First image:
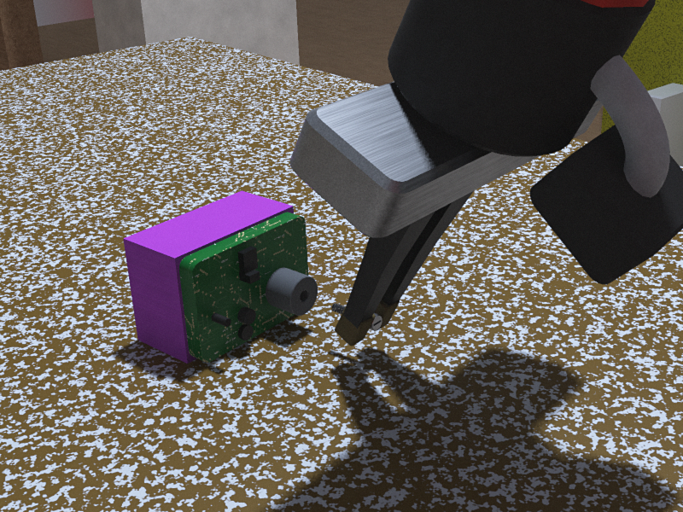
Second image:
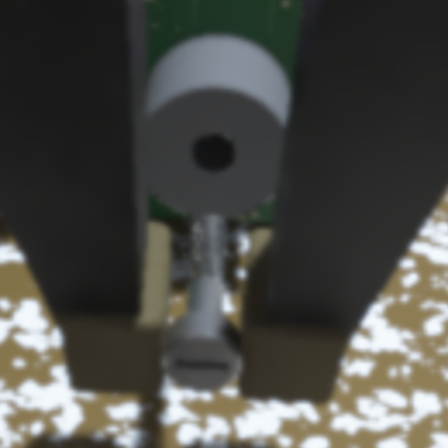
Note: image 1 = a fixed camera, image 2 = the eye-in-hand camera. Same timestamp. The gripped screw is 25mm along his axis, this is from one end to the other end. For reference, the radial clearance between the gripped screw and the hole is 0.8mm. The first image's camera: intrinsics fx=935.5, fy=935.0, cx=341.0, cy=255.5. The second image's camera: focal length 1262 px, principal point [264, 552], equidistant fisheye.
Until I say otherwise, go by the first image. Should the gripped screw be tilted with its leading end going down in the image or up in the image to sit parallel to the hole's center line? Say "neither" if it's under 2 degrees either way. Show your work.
Leading end at [334, 307]
20 mm back along its center line: [367, 319]
If it were straight, that would be at [367, 319]
The difference has a component of 0.0 px up in the image
At about 2.24 px/mm, that's 0.0 / 2.24 = 0.0 mm
Its rear end leans asin(0.0 / 20) = 0° that way
Final answer: neither
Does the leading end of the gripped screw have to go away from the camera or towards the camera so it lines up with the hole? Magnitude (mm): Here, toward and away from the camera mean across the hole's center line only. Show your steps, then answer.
The first image: leading end at [334, 307], hole at [304, 296]
The second image: leading end at [209, 229], hole at [214, 154]
Let g be the gap along the axis, d the offset away from the first image's camera, and s the offset downward in the first image
s ≈ -0.1 mm
In the first image it looks 14.5 mm out along the axis: 0.78 g + 0.62 d = 14.5
In the second image it looks 0.0 mm across the axis (right is positive): 0.81 d - 0.58 s = 0.0
Solving: g = 18.6 mm, d = -0.1 mm
Final answer: Away, 0.1 mm
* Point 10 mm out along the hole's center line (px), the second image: [212, 193]
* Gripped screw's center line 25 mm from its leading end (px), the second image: [202, 362]
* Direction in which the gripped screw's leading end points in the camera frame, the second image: [0.00, -0.71, 0.70]
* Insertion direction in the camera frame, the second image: [-0.01, -0.72, 0.70]
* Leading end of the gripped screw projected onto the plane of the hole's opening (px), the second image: [214, 154]
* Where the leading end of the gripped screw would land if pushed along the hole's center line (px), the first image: [304, 296]
